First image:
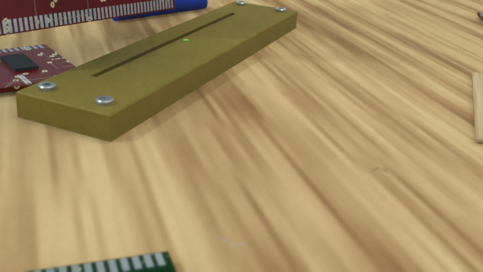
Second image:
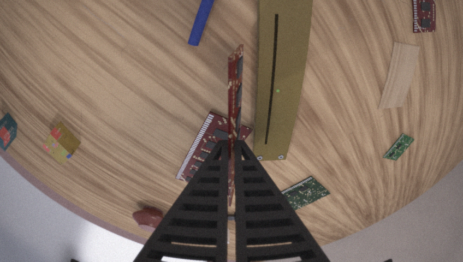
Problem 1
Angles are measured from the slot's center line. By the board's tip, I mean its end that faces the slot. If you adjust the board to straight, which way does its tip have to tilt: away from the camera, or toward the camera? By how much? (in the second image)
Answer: Toward the camera, 8 degrees
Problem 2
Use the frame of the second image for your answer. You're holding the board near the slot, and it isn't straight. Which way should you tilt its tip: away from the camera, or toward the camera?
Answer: toward
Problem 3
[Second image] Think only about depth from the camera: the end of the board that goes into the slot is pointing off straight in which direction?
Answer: Away from the camera
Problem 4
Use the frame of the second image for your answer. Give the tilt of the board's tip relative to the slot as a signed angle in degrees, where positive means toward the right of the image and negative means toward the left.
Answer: +8°
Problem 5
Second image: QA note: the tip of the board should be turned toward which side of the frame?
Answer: Left
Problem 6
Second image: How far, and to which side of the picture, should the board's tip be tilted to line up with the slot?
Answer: 8° to the left
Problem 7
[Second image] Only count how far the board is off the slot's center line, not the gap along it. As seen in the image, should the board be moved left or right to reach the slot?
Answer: Right
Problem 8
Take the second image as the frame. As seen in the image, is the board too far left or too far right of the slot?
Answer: Too far left
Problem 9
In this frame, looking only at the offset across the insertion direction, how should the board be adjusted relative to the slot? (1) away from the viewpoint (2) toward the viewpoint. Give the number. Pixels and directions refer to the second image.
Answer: 2
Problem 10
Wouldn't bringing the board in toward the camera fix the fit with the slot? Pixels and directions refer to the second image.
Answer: Yes
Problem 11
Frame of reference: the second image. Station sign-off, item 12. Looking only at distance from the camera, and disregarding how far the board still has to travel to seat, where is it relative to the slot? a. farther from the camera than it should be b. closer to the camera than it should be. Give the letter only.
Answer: a
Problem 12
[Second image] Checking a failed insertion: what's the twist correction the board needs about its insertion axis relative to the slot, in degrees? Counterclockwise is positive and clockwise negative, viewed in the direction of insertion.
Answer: 2°
